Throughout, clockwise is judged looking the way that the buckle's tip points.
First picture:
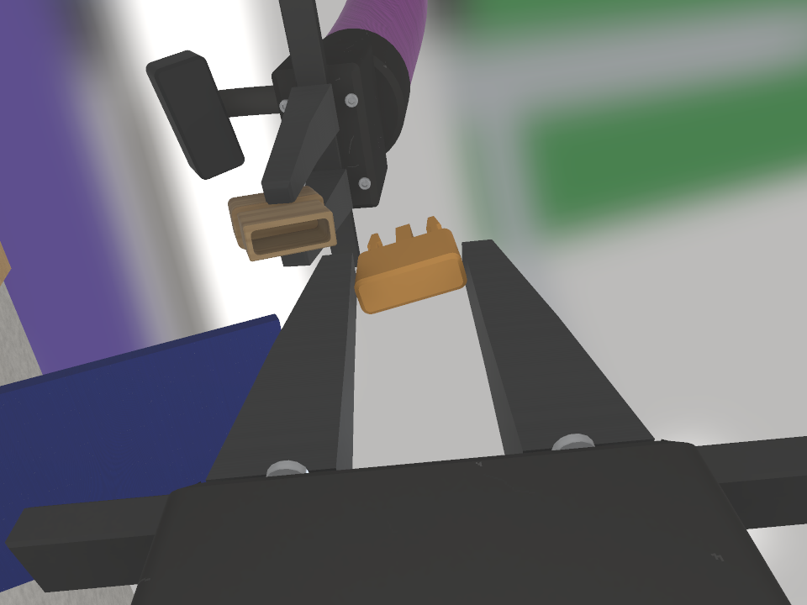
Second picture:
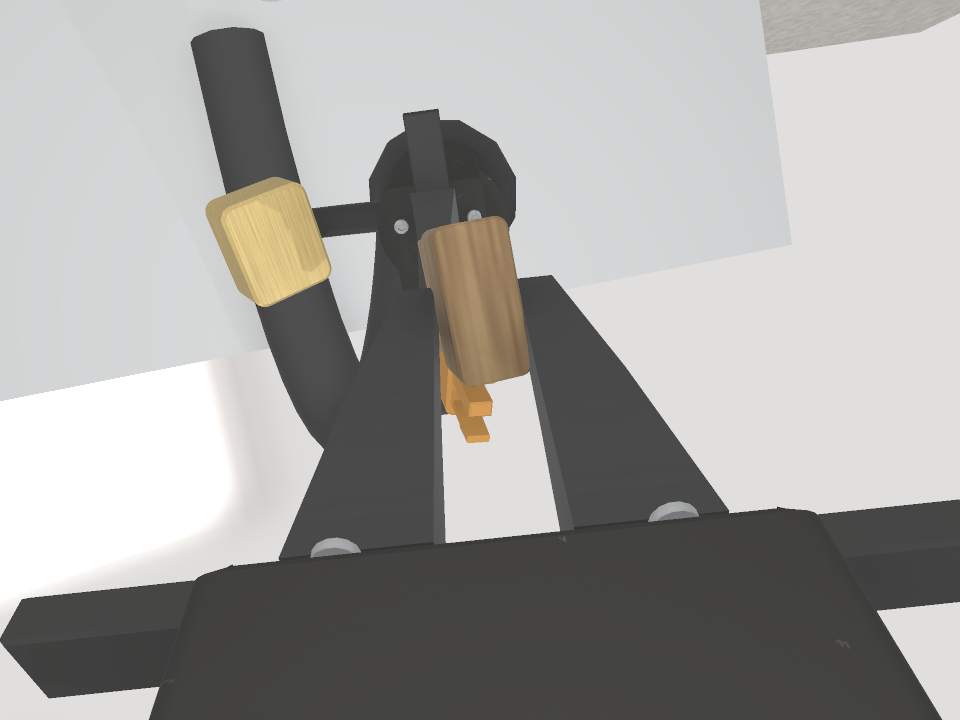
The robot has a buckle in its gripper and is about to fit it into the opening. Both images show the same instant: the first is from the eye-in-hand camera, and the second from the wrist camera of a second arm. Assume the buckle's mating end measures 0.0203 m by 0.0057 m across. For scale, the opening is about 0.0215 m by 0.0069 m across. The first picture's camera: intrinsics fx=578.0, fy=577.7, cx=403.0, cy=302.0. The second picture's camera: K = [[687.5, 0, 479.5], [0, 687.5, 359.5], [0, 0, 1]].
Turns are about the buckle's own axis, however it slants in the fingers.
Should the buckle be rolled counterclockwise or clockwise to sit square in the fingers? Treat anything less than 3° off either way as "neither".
Clockwise
